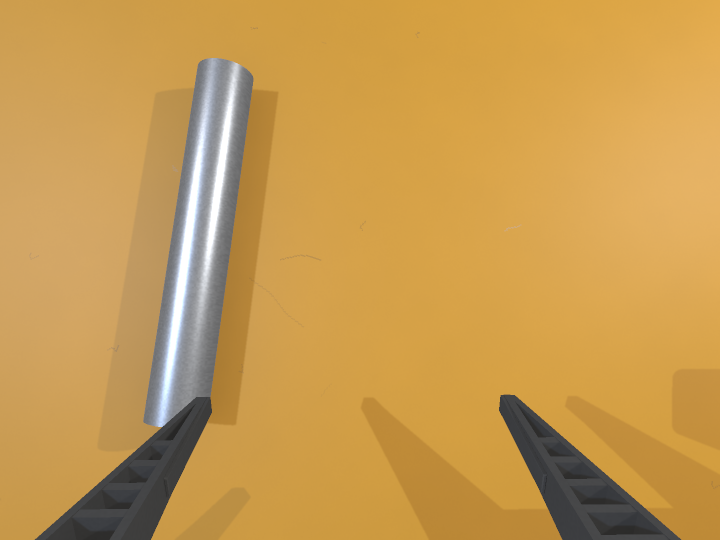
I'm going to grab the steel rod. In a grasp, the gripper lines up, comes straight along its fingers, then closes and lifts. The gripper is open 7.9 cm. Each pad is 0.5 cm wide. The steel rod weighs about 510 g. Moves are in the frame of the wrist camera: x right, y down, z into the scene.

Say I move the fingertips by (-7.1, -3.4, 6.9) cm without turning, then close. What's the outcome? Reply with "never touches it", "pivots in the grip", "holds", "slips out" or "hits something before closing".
holds
